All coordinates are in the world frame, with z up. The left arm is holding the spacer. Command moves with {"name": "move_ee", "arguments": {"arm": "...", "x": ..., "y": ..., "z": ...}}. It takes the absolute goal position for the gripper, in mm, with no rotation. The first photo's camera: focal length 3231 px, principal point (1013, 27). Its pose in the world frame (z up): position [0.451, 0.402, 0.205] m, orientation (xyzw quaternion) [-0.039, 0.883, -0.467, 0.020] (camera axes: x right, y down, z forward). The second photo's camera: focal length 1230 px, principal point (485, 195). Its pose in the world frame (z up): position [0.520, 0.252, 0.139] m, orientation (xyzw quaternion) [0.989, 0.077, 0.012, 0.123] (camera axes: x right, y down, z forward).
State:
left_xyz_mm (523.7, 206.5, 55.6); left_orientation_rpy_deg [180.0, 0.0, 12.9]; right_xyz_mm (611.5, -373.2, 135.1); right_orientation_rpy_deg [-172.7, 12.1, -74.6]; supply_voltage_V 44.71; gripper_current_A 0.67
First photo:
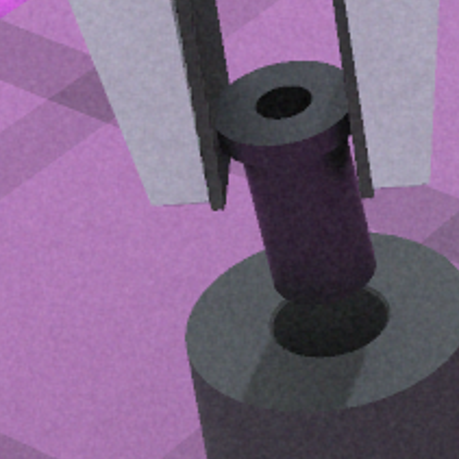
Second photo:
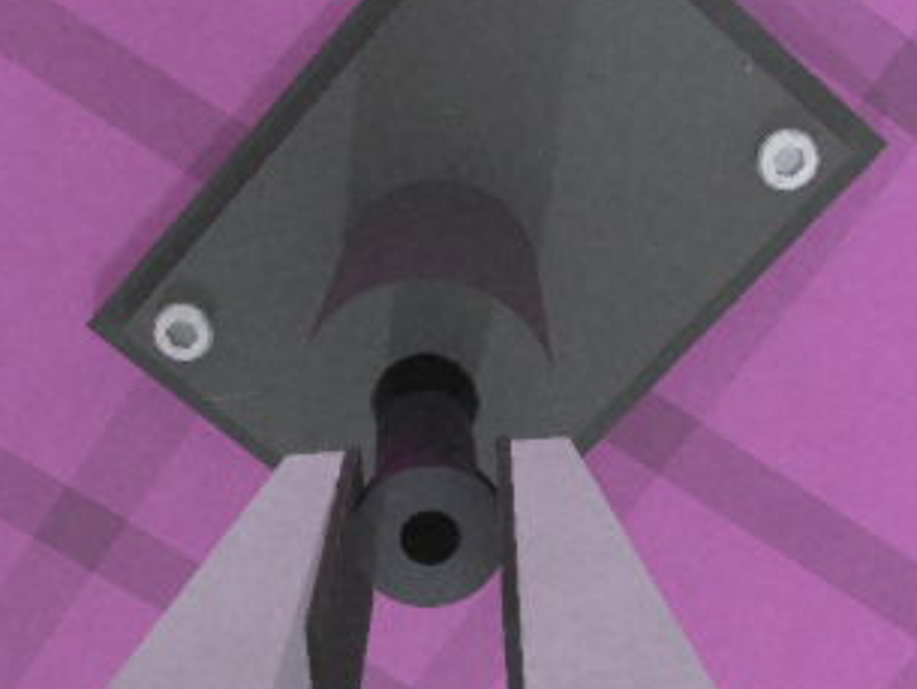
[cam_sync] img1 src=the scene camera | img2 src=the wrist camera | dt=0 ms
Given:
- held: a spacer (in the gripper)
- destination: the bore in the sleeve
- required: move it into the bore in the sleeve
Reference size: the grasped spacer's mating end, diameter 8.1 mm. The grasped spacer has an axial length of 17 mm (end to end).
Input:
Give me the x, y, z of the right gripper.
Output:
(611.5, -373.2, 135.1)
